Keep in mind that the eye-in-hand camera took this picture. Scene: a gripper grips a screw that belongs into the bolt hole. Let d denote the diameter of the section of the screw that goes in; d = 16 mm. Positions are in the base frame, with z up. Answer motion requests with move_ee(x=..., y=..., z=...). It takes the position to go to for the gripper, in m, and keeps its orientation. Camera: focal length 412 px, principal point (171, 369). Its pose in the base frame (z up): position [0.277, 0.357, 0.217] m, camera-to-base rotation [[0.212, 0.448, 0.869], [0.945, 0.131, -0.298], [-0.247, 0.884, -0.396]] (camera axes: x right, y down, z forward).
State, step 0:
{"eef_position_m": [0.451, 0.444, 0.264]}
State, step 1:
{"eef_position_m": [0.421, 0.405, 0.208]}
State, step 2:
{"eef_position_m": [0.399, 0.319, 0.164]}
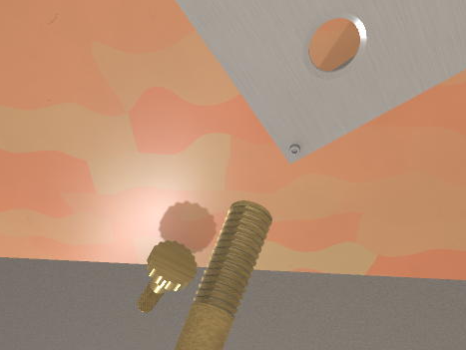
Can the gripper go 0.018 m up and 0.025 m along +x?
move_ee(x=0.424, y=0.319, z=0.182)

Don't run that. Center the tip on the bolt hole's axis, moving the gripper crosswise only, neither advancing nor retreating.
move_ee(x=0.380, y=0.339, z=0.164)
